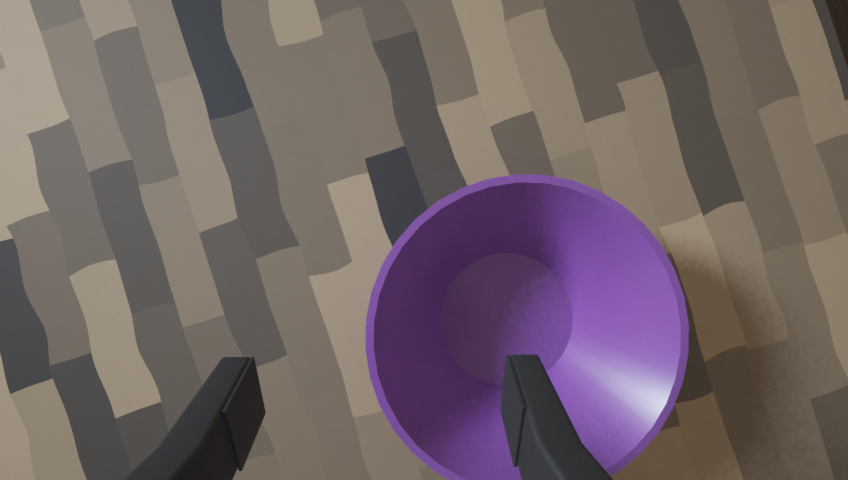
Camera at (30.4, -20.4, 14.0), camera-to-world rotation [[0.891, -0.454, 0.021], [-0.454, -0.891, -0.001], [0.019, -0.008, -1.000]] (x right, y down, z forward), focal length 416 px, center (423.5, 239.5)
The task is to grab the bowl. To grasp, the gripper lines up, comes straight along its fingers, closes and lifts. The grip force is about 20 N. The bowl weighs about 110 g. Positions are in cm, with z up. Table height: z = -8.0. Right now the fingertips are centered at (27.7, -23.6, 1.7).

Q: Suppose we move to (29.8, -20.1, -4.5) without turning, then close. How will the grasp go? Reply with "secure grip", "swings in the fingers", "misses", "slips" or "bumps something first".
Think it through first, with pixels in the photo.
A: Open fingertips: (319, 244) and (480, 243)
Their height above the table: 3.5 cm
Way in: clear.
The fingers overlap it by 1.5 cm from their tips.
Width at the pads: 2.3 cm
Once gripped, the pads press on it about 25° from head-on.
Weight: about 110 g
Center of mass: (514, 324)
That's more twist than the pads can resist.
Answer: swings in the fingers

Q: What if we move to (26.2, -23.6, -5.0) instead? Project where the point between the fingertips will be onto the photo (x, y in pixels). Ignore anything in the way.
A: (364, 349)

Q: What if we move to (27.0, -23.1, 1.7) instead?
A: (351, 378)
